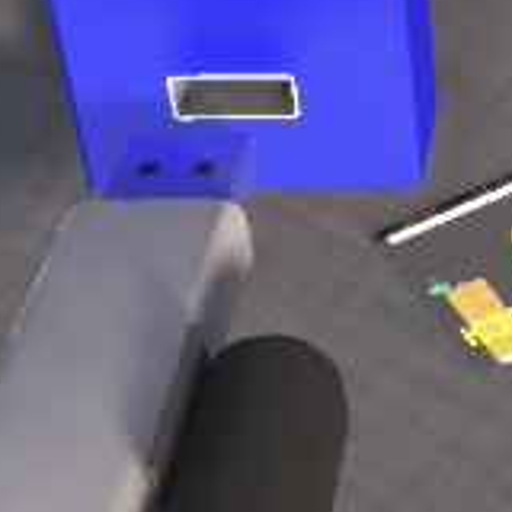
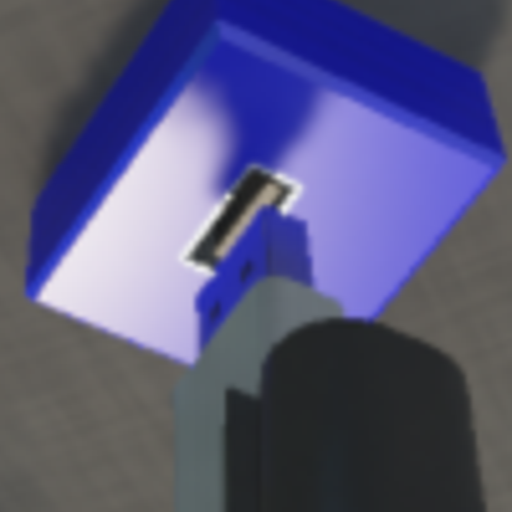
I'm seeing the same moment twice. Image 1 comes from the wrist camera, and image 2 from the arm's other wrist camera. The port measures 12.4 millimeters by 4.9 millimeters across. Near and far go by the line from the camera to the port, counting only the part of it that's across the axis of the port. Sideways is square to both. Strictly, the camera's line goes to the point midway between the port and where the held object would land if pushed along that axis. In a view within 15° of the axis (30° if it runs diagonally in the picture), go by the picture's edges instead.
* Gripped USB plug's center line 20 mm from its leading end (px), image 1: [137, 295]
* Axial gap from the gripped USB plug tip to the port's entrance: 0.76 cm
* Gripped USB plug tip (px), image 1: [195, 148]
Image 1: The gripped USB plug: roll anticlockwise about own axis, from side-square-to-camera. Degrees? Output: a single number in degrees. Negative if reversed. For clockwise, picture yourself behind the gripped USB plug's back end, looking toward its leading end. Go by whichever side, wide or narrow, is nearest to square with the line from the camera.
+26
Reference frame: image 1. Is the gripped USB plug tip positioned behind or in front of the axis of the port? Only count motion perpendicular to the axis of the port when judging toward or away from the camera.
Behind
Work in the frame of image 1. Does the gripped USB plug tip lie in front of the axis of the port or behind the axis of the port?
Behind
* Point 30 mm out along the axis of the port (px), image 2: [255, 461]
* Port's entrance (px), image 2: [239, 223]
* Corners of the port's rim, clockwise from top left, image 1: [170, 78], [291, 77], [296, 115], [177, 116]
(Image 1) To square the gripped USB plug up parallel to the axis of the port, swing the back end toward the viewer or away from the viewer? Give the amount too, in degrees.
0°
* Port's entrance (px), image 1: [233, 97]
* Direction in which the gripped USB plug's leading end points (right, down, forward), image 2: [-0.05, -0.43, 0.90]
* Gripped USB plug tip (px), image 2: [250, 258]
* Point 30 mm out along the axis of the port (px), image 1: [154, 310]
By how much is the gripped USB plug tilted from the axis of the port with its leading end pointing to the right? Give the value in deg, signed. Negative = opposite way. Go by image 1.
0
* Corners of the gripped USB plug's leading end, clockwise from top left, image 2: [263, 201], [308, 220], [238, 313], [193, 295]
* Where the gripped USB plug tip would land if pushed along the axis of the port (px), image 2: [246, 205]
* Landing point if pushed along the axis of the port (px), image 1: [214, 101]
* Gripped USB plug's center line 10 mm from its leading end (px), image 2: [256, 334]
